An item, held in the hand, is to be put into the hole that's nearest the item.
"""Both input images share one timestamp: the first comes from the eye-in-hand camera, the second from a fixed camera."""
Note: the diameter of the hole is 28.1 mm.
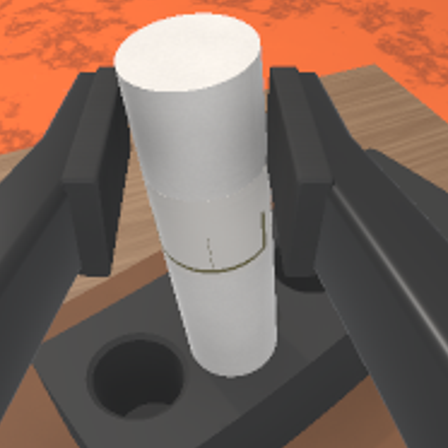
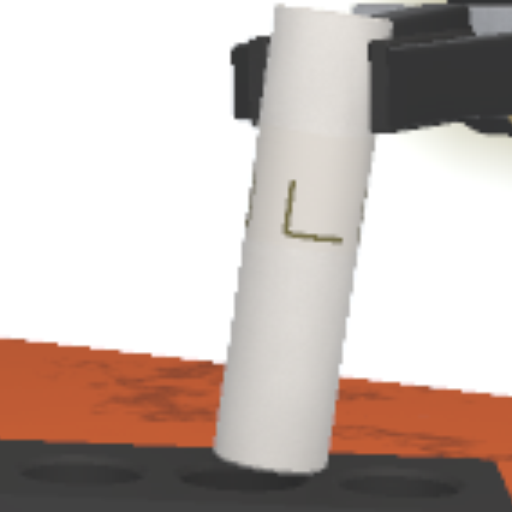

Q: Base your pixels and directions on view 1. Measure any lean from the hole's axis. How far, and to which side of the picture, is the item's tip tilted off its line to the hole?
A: 4° to the right
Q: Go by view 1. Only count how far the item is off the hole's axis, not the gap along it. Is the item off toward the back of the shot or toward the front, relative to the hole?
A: Toward the front
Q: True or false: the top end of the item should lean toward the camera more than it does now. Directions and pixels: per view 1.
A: False
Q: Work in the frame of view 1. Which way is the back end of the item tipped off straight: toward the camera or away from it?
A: The back end is tipped toward the camera.
